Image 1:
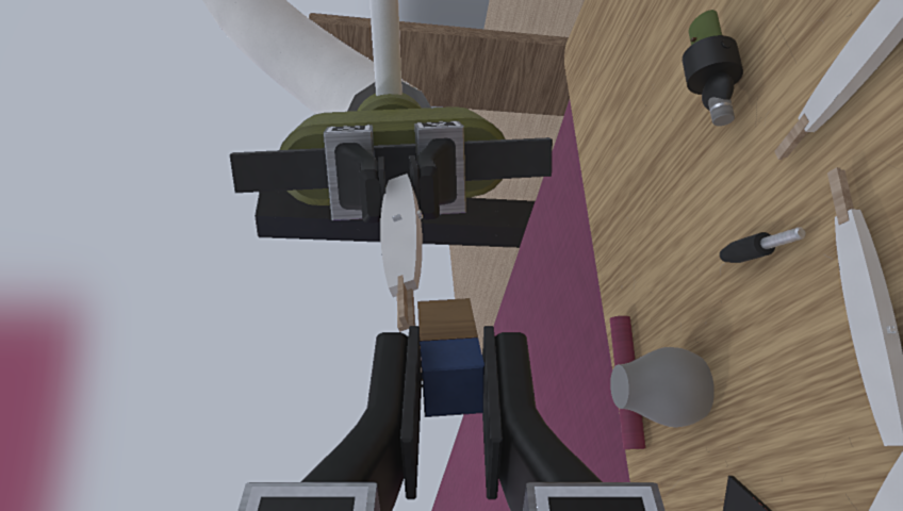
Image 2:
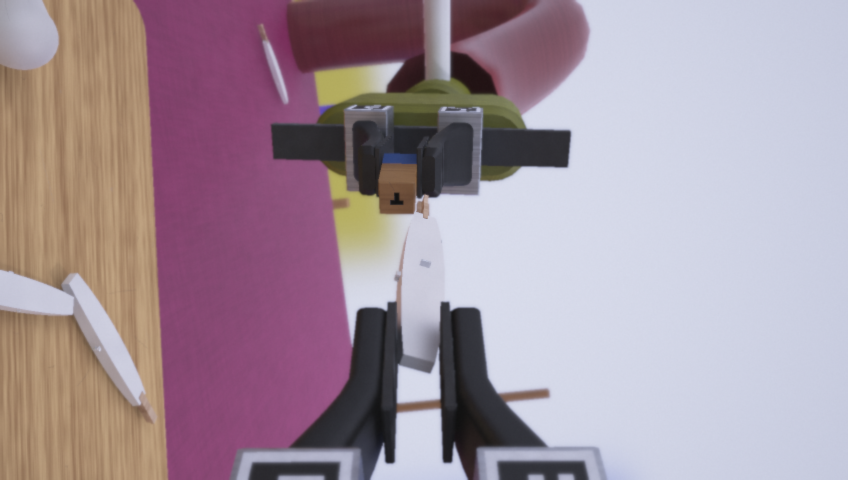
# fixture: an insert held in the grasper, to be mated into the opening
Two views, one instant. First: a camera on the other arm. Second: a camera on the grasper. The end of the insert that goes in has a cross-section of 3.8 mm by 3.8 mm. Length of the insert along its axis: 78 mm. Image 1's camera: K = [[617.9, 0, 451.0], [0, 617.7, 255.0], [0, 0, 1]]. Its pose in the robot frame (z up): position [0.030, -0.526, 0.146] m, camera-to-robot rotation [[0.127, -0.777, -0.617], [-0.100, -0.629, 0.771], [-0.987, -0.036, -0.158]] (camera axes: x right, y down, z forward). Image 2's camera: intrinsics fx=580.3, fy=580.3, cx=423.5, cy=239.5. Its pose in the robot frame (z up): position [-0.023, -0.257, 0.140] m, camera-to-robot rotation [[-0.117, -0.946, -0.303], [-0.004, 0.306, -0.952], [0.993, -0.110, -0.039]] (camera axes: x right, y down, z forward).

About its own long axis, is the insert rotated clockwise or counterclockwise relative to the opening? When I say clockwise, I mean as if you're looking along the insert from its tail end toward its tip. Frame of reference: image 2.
Clockwise

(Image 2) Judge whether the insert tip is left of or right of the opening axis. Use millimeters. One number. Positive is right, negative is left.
9

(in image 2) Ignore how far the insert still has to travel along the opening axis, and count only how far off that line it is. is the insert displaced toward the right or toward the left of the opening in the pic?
toward the right

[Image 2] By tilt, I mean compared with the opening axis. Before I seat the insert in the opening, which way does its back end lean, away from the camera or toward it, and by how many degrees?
Toward the camera, by 3 degrees.

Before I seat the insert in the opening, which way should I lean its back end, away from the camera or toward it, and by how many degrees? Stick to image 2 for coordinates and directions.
Away from the camera, by 3 degrees.

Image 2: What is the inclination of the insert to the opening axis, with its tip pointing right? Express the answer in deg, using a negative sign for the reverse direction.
0

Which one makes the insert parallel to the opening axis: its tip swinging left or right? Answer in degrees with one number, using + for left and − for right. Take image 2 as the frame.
0
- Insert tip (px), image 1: (404,323)
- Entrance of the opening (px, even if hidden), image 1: (444,320)
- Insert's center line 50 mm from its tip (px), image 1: (400,219)
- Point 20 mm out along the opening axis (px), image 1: (437,275)
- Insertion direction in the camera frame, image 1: [0.09, 0.46, -0.89]
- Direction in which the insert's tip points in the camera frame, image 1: [0.09, 0.50, -0.86]
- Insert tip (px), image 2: (424,200)
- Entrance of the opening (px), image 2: (396,198)
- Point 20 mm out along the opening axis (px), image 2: (392,230)
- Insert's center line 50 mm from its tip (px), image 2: (420,285)
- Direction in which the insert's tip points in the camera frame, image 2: [0.02, -0.45, 0.89]
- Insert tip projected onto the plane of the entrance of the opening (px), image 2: (424,199)
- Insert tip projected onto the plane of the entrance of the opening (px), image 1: (404,323)
